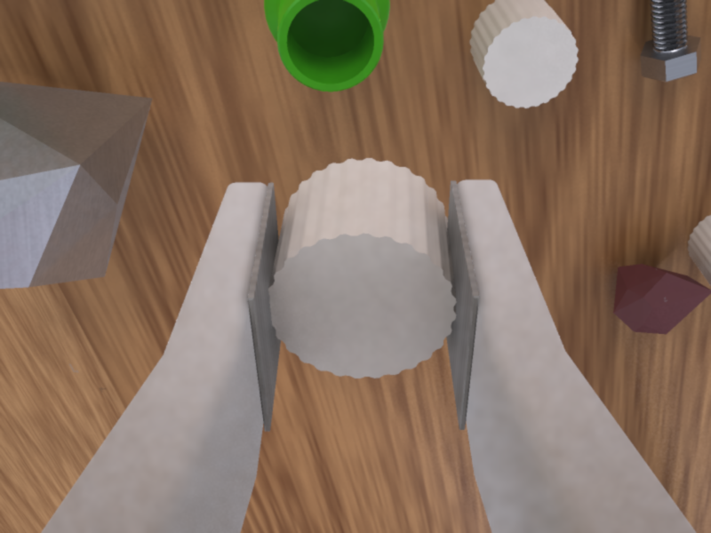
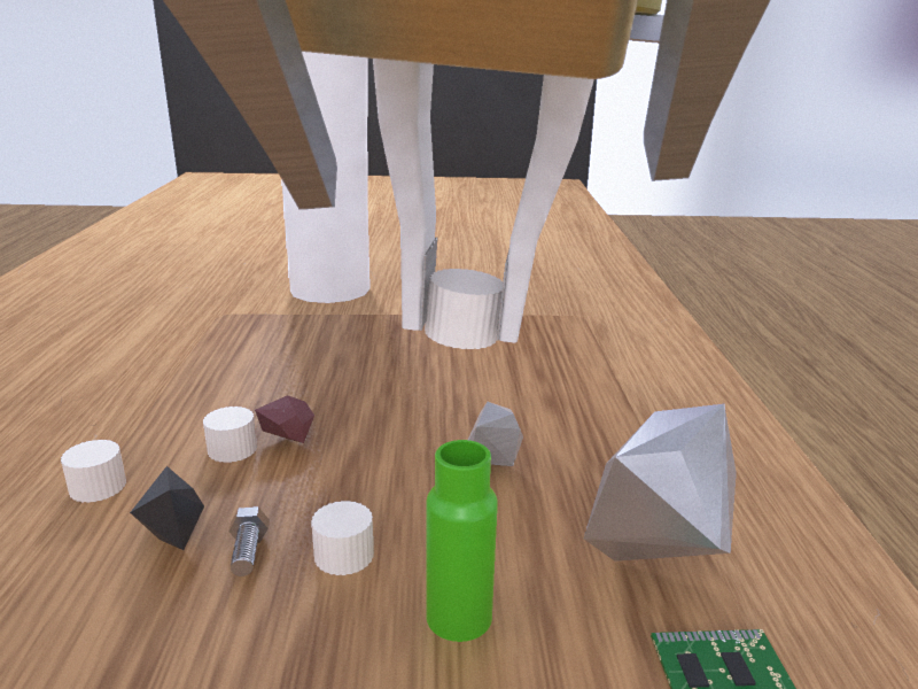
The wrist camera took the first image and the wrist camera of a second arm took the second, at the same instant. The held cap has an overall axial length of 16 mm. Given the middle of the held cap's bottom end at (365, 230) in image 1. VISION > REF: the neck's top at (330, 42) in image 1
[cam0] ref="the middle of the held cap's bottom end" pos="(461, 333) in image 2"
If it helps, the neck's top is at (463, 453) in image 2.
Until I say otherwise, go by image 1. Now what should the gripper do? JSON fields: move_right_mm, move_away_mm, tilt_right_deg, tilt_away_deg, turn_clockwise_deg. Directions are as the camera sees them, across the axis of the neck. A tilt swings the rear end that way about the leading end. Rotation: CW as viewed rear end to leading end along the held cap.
{"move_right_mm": -1.9, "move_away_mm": -13.4, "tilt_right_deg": 6, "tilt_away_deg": 0, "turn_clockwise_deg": 0}
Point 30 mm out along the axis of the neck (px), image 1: (338, 130)
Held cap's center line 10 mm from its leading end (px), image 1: (362, 277)
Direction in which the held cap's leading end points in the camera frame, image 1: [0.04, -0.60, 0.80]
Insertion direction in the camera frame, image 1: [-0.06, -0.60, 0.80]
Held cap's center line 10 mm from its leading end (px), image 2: (465, 302)
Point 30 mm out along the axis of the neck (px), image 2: (465, 362)
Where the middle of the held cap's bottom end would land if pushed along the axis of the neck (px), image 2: (459, 430)
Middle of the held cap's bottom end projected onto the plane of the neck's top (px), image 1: (351, 119)
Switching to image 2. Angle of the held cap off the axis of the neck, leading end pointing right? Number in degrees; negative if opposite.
-5.7
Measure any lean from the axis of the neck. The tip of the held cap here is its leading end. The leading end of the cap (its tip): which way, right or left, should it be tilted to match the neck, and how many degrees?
Right, 5.7°
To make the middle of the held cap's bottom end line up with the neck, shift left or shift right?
Right
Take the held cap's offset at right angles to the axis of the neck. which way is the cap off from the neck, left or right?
left
